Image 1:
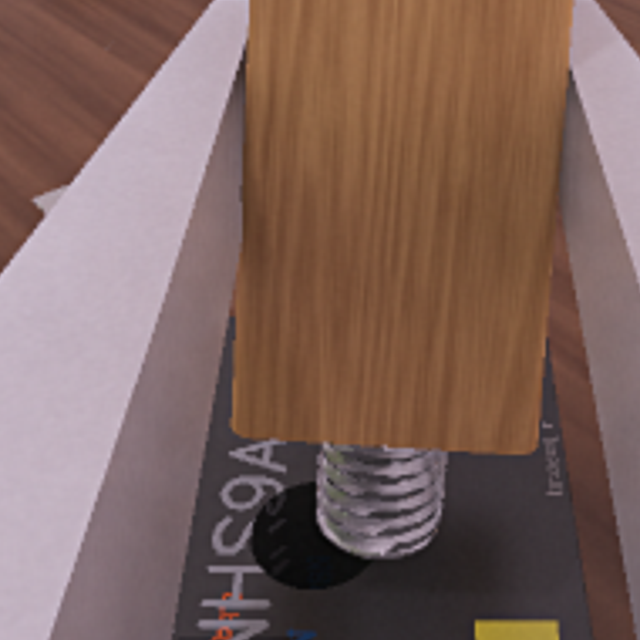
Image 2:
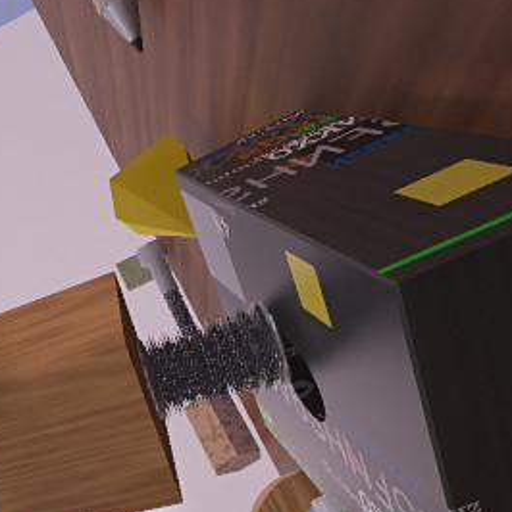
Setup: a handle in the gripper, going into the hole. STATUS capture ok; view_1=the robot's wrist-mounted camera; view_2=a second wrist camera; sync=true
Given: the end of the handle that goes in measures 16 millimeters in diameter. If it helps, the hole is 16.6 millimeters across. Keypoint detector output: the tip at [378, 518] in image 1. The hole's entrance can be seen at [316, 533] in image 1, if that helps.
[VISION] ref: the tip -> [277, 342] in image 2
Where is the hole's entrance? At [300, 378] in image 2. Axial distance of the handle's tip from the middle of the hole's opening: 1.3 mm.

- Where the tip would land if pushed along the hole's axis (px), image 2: [285, 338]
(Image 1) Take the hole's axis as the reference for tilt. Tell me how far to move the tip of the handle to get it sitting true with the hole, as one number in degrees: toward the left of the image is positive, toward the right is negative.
-3.9°
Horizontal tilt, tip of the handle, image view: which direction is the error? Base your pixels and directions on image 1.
Left
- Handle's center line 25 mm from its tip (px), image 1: [389, 343]
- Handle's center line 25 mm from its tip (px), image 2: [135, 384]
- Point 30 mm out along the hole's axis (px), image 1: [308, 345]
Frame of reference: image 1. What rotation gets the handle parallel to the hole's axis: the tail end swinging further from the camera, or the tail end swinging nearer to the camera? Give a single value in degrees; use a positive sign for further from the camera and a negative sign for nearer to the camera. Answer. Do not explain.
-8.6
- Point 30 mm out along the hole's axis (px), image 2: [139, 445]
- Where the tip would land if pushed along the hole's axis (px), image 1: [378, 525]
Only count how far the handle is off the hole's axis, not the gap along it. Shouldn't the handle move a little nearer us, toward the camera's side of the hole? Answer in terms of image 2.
No
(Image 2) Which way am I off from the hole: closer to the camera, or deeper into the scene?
Closer to the camera.
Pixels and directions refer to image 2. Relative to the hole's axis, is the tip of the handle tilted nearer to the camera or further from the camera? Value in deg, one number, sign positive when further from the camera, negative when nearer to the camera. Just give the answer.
-5.9
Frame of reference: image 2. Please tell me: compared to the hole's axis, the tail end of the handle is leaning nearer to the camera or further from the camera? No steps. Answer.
Further
